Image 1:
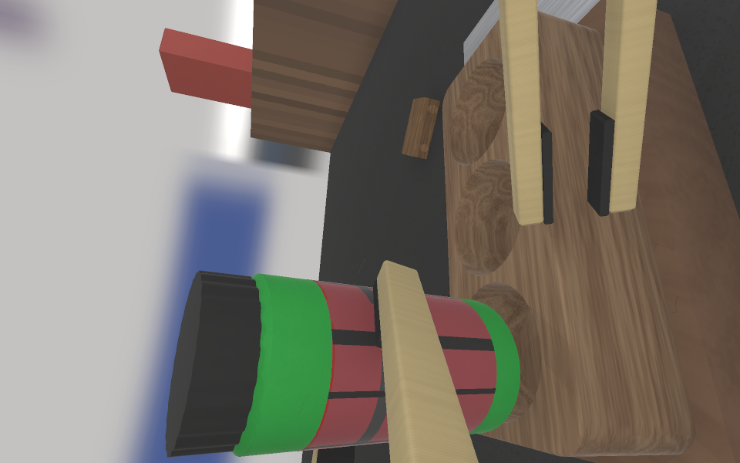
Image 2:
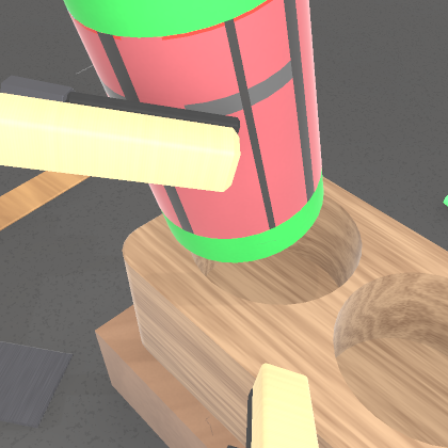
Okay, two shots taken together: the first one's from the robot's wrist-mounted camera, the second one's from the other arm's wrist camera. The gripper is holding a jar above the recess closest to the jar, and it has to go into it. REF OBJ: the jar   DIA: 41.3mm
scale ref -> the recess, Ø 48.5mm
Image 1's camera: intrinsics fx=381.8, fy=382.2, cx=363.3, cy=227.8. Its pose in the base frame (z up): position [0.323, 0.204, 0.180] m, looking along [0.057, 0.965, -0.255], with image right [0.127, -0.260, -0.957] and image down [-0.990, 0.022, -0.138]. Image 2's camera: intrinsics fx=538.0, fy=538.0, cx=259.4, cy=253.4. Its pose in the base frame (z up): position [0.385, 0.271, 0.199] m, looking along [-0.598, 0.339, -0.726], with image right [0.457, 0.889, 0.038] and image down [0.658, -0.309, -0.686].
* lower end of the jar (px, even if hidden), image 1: [472, 362]
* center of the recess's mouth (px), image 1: [494, 348]
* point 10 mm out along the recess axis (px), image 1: [469, 347]
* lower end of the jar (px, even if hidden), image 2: [244, 201]
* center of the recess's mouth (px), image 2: [275, 236]
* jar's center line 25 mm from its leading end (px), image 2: [225, 129]
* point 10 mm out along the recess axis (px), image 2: [278, 210]
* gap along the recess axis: 14 mm
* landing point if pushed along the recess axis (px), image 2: [244, 238]
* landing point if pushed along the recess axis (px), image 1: [507, 364]
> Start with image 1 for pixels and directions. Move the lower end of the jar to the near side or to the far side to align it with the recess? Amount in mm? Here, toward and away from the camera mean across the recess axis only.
7 mm to the far side
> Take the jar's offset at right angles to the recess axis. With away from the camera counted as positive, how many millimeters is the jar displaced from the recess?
-7 mm
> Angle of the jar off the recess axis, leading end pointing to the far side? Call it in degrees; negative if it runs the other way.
13
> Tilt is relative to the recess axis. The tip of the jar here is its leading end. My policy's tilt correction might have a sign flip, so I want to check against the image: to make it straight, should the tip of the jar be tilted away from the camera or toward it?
The tip should be tilted toward the camera.
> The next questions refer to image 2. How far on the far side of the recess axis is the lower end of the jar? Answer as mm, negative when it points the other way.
-1
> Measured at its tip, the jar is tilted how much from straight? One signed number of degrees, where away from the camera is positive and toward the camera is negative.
+9°
